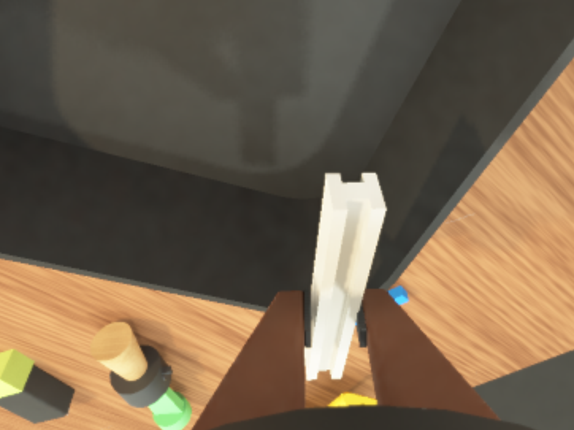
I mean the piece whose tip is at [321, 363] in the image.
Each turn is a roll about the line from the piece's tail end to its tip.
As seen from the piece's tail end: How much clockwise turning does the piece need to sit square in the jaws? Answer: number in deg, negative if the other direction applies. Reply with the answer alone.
5
